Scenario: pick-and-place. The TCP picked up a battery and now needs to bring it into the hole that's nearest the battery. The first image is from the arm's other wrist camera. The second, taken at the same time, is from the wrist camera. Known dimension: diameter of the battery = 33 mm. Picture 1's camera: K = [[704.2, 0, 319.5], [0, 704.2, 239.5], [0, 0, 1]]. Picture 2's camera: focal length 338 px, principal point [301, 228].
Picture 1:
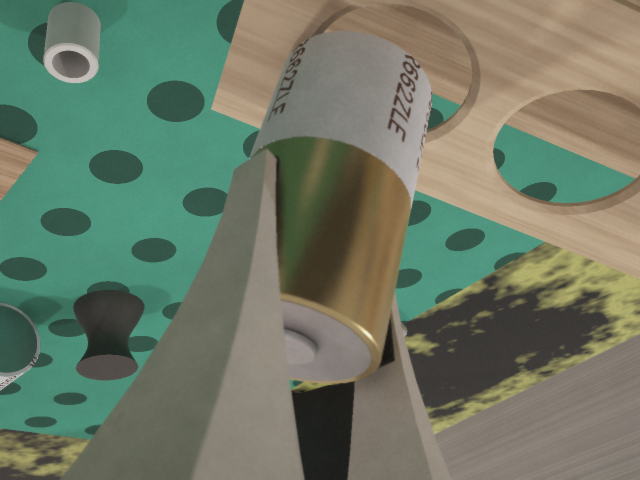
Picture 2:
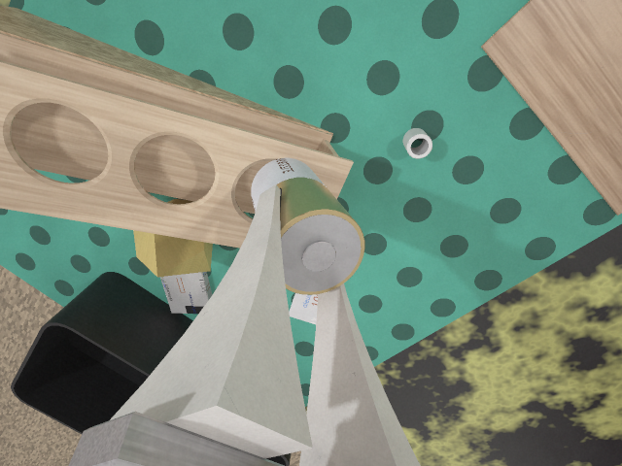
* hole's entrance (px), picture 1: [389, 79]
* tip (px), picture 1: [356, 91]
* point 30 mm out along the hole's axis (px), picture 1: [370, 176]
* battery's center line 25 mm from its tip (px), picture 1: [331, 180]
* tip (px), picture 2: [284, 190]
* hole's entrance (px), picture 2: [270, 194]
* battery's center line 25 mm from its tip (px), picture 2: [295, 211]
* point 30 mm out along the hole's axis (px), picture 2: [278, 228]
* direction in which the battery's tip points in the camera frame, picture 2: [-0.23, -0.45, 0.87]
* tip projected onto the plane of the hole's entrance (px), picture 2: [284, 189]
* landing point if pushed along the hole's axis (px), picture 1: [357, 86]

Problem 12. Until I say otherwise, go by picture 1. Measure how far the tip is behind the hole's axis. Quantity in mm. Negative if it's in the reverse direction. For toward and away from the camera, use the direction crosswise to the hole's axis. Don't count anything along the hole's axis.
3.3

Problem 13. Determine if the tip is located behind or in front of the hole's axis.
behind

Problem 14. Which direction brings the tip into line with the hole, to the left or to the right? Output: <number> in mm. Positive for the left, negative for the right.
-6.5

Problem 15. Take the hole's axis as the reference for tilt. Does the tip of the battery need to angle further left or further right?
Further left

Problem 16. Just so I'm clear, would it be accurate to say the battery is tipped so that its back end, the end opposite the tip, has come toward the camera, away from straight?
No

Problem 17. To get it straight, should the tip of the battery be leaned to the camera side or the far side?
Lean it 7° to the far side.
